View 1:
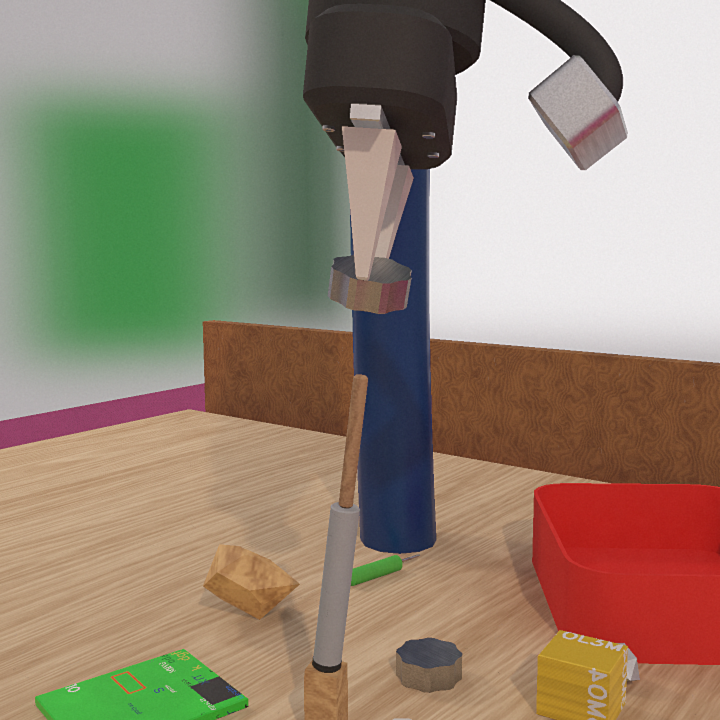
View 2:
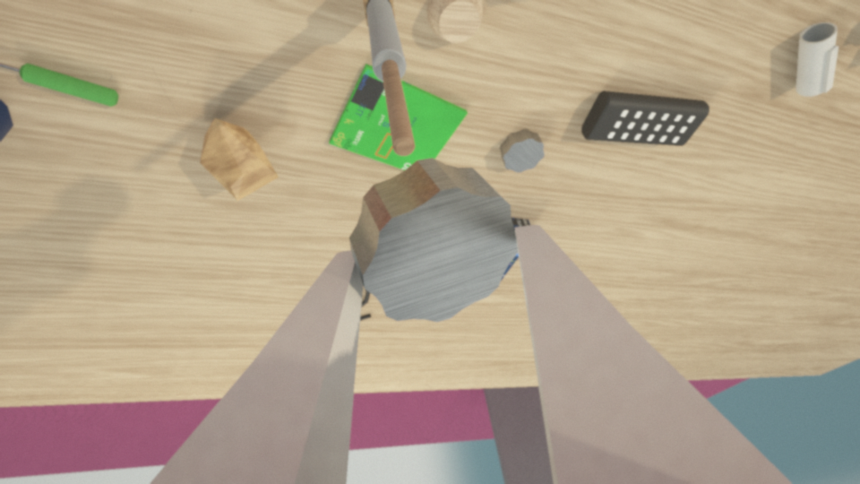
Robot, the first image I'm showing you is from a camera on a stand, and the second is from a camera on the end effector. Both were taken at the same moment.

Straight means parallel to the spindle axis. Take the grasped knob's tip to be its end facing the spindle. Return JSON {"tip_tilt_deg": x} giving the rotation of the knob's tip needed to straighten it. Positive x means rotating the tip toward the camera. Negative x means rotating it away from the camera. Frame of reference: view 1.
{"tip_tilt_deg": 14}
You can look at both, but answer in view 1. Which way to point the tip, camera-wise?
Toward the camera.
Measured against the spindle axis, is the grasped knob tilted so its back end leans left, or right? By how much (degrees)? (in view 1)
1° right
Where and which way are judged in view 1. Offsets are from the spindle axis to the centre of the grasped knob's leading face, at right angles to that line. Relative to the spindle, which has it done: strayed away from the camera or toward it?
toward
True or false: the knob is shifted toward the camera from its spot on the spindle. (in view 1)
True
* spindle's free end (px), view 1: (361, 375)
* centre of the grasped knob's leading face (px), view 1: (367, 297)
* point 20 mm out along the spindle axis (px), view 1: (366, 329)
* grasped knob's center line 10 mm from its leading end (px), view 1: (370, 275)
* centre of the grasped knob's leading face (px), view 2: (424, 227)
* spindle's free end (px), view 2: (404, 148)
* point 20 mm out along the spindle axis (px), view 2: (411, 190)
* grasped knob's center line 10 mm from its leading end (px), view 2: (440, 253)
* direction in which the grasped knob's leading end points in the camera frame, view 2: [-0.35, -0.57, 0.75]
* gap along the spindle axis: 33.6 mm
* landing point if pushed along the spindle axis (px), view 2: (409, 149)
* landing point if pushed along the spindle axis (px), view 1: (358, 375)
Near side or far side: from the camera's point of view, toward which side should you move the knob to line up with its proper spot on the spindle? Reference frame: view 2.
Near side
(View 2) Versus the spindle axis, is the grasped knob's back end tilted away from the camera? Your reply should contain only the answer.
no
